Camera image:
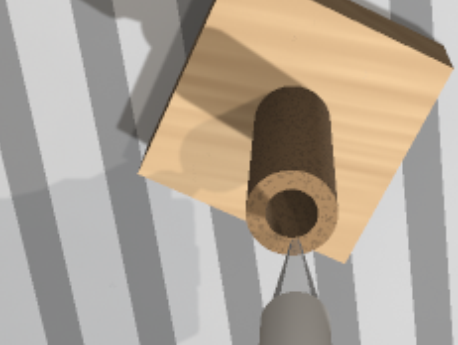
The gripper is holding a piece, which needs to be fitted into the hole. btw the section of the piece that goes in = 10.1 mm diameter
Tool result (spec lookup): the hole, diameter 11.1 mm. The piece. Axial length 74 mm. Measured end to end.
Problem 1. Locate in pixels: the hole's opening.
x=291, y=213
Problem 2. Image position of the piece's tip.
x=295, y=243
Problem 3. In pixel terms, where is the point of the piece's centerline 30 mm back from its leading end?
x=295, y=314
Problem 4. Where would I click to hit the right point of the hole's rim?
x=318, y=213
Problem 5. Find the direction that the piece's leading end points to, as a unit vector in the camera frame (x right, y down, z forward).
[0.00, -0.43, 0.90]
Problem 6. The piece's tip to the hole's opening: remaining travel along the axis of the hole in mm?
7.9 mm
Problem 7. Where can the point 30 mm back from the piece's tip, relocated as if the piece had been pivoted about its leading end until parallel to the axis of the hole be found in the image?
x=295, y=314
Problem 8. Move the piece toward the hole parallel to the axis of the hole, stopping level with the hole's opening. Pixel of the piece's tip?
x=295, y=226
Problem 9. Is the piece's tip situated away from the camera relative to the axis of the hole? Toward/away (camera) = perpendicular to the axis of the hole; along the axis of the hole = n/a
Yes
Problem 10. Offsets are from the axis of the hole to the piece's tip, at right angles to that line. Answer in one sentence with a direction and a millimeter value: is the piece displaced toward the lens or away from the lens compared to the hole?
It is displaced 3.0 mm away from the lens.
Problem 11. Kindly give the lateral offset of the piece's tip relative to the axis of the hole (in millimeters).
3.1 mm
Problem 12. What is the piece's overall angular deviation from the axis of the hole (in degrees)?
0 degrees
